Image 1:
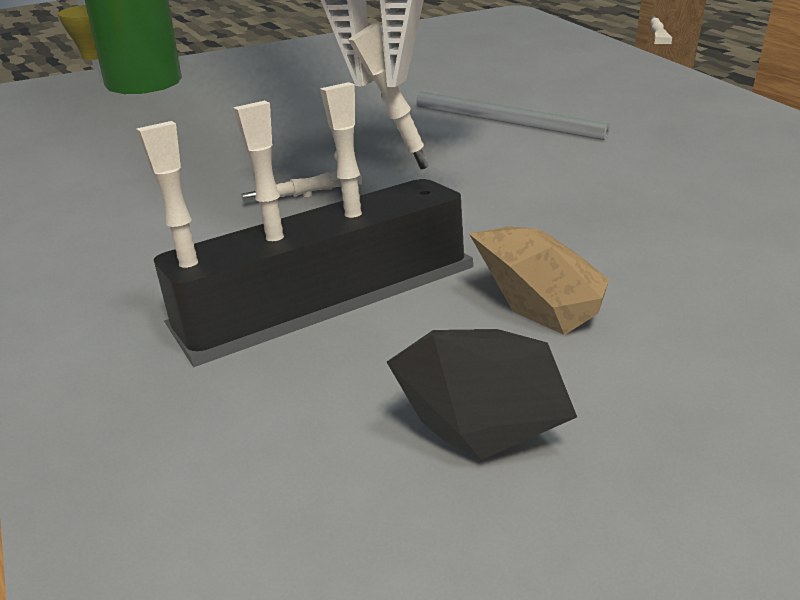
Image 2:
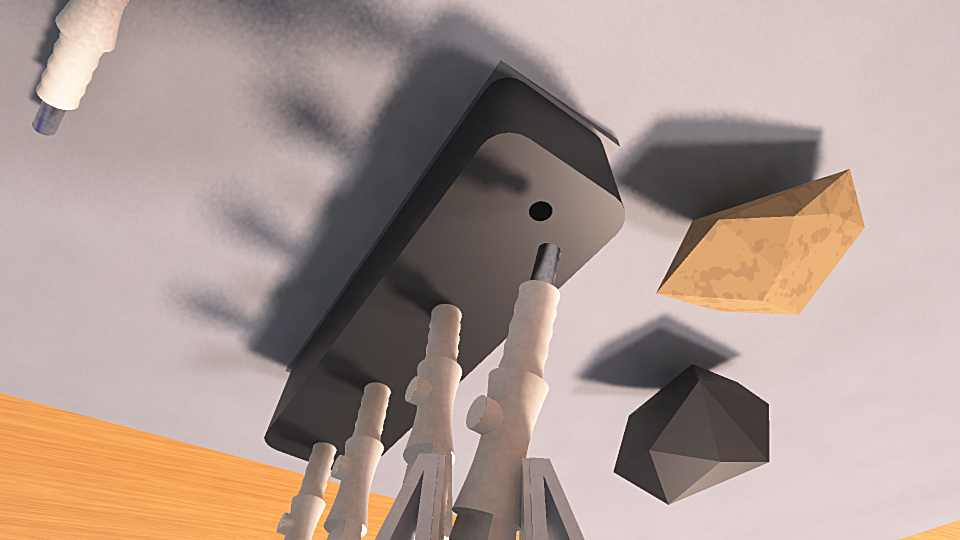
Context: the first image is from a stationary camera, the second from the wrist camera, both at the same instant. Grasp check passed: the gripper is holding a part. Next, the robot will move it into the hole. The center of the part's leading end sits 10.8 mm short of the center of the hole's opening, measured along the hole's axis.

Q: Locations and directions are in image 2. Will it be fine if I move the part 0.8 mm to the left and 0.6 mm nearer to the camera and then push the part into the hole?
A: No. Tilt the part's rear end 15° to the right and 13° nearer to the camera, pivoting on its tip. Then make that move, and guide it straight in.
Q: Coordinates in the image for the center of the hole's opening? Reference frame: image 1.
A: (424, 192)
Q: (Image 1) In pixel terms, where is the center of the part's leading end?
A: (424, 166)
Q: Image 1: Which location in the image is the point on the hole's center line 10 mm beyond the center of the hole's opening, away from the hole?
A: (422, 168)
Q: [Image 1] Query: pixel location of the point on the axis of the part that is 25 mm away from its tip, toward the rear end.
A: (398, 110)
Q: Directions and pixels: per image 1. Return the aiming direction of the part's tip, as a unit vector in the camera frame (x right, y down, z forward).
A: [0.39, 0.74, 0.55]
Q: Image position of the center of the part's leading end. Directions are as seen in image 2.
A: (549, 249)
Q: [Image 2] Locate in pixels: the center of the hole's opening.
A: (540, 211)
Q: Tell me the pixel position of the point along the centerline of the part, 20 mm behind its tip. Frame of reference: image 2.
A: (524, 357)
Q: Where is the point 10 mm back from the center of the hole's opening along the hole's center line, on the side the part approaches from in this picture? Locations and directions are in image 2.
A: (543, 244)
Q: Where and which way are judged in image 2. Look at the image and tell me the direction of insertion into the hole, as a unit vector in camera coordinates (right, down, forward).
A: [0.04, -0.63, 0.78]
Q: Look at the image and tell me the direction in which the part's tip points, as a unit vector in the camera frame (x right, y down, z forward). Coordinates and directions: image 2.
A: [0.26, -0.79, 0.56]
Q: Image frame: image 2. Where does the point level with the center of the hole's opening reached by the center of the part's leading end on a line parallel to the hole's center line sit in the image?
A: (545, 213)
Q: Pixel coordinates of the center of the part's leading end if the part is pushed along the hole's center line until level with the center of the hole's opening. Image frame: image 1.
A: (426, 193)
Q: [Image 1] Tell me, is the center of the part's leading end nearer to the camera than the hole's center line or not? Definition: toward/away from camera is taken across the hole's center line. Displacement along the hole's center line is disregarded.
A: yes
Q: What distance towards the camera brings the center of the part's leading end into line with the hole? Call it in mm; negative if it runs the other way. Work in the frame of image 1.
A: -0.8
